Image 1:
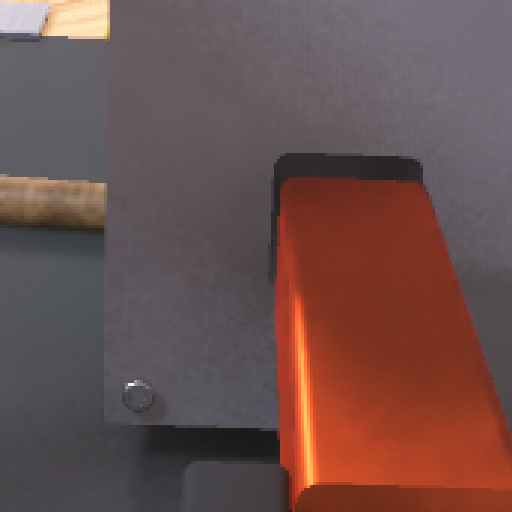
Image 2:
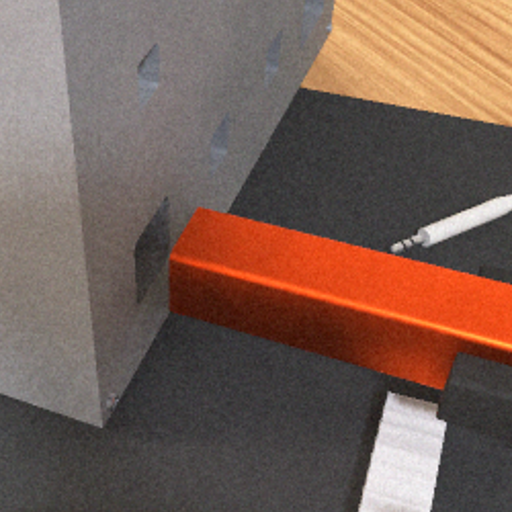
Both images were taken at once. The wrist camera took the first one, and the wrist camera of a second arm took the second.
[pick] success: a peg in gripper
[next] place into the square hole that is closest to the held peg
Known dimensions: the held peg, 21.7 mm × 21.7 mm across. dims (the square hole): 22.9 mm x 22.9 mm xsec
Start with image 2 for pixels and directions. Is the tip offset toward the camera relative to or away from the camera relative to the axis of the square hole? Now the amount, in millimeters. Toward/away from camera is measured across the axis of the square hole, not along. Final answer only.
away, 0.4 mm
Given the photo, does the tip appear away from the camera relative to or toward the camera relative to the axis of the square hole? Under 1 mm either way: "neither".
neither
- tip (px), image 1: (350, 248)
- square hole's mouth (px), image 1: (345, 225)
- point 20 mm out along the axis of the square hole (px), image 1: (353, 275)
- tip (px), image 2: (184, 259)
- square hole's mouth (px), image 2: (152, 251)
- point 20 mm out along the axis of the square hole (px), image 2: (221, 270)
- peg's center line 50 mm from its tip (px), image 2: (368, 309)
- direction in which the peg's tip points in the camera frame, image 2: [-0.91, -0.29, 0.29]
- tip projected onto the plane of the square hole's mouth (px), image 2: (153, 251)
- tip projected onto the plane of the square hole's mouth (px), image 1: (347, 226)
